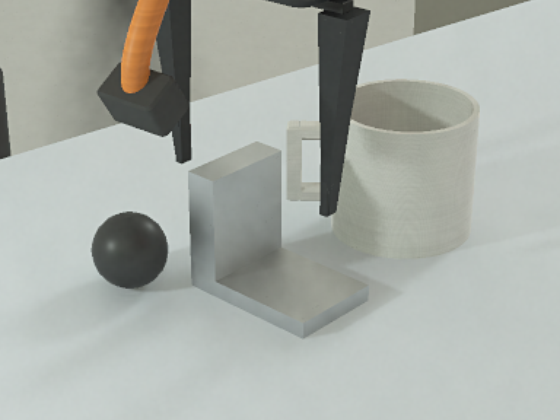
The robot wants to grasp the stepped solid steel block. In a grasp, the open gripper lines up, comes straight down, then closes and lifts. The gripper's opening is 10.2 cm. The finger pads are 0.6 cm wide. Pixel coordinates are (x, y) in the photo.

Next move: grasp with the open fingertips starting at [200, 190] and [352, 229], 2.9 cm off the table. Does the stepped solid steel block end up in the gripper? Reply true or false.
false
